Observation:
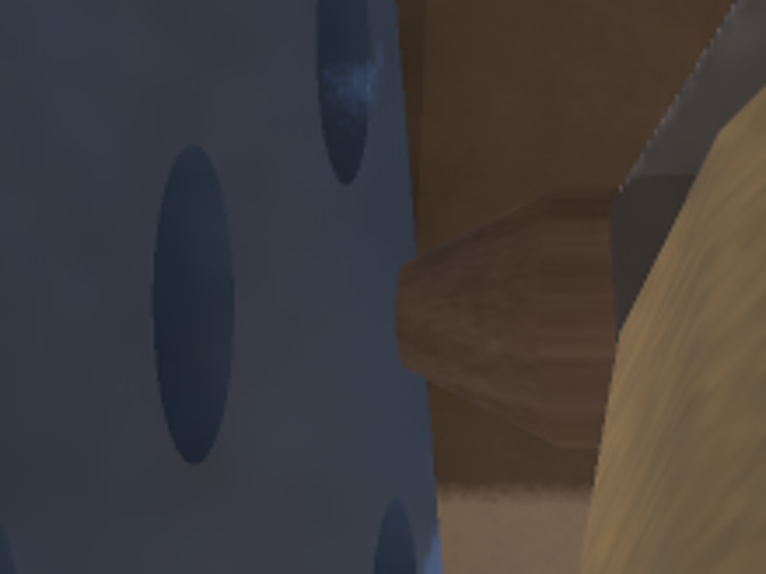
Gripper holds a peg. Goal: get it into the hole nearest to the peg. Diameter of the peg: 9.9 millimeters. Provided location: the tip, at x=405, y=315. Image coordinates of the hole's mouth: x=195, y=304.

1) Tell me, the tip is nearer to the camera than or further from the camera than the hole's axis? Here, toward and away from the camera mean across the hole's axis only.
Further
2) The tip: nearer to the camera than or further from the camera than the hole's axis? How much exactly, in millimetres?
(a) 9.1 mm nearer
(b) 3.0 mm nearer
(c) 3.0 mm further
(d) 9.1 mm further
c
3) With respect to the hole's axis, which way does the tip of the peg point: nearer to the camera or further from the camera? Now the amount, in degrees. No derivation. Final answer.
0°
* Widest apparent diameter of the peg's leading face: 107 px
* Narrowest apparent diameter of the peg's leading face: 21 px
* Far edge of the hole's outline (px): x=234, y=304
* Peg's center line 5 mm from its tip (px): x=537, y=315
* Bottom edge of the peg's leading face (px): x=405, y=368
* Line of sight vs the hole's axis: 76°
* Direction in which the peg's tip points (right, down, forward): [-1.00, 0.00, 0.05]
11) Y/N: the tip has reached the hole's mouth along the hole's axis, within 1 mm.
No
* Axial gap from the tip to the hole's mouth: 7.2 mm
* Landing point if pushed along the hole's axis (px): x=215, y=315
